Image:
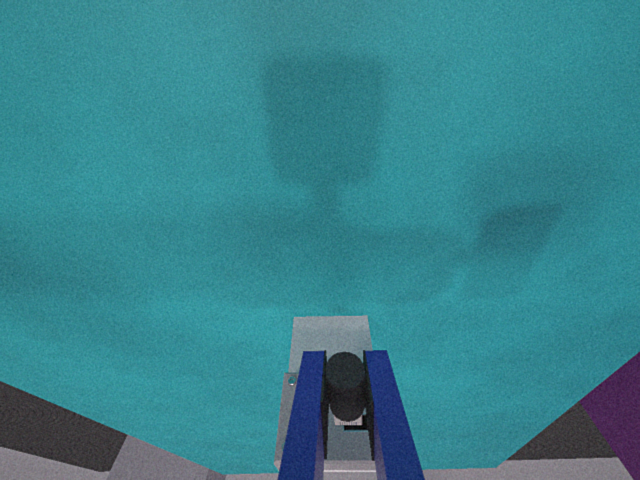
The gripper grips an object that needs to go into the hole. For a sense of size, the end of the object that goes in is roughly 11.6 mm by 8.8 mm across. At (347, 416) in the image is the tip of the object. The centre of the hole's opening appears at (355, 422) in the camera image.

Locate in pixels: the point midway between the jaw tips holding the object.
(345, 374)
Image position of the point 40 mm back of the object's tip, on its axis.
(345, 373)
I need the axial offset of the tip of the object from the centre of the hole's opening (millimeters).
21.8 mm
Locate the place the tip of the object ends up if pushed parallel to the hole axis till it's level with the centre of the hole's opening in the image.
(346, 430)
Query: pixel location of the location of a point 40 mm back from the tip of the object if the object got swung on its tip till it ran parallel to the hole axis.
(350, 379)
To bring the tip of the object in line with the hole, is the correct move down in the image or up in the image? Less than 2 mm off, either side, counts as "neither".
up
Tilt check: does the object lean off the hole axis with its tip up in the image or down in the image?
down
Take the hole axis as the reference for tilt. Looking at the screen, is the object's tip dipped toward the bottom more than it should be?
Yes
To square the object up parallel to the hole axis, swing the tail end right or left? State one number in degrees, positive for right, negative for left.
3
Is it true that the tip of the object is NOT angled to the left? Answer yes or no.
yes
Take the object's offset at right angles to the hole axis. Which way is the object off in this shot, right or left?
It's off to the left.
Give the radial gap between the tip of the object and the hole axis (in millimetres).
5.8 mm
